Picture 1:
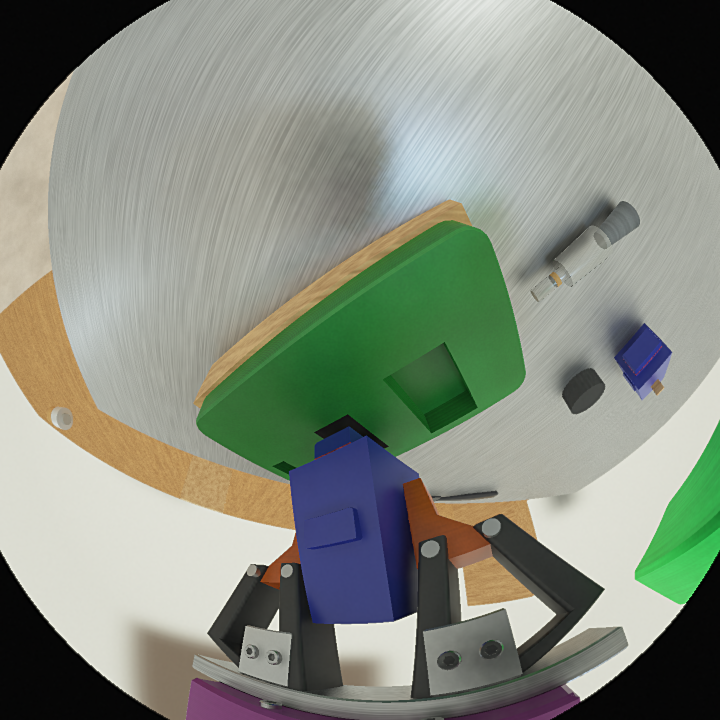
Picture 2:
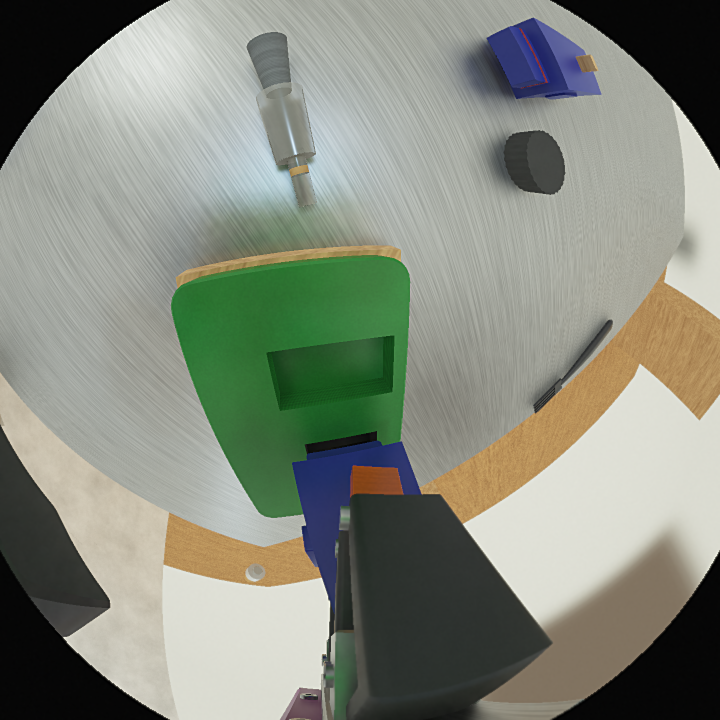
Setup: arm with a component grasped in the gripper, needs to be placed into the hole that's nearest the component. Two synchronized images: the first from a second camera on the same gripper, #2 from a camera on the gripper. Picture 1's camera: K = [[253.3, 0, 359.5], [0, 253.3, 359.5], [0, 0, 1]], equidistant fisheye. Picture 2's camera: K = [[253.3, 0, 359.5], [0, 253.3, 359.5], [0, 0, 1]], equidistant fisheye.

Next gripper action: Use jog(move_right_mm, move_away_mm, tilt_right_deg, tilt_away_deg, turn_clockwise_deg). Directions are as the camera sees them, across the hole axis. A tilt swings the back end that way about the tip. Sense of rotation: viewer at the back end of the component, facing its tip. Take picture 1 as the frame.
jog(0.1, 0.1, 0, 0, 0)
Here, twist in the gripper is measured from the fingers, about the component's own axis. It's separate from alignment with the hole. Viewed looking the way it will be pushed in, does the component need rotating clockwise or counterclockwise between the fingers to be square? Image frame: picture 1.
clockwise
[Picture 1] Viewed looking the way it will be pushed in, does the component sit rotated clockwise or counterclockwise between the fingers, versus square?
counterclockwise
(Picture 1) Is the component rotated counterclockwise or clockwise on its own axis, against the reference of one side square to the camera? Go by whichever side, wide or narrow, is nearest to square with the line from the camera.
Counterclockwise
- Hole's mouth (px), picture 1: (353, 440)
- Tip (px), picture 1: (354, 450)
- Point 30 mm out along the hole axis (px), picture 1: (363, 511)
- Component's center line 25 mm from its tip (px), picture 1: (363, 510)
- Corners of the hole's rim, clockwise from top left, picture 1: (313, 432), (347, 414), (389, 446), (358, 460)
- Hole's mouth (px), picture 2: (342, 451)
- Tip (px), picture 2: (344, 459)
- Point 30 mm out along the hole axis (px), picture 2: (361, 512)
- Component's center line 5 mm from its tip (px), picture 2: (347, 469)
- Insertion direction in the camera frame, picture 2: [-0.25, -0.44, 0.86]
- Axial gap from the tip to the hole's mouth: 4.7 mm
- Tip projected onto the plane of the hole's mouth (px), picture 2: (342, 451)
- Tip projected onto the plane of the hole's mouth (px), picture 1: (353, 440)
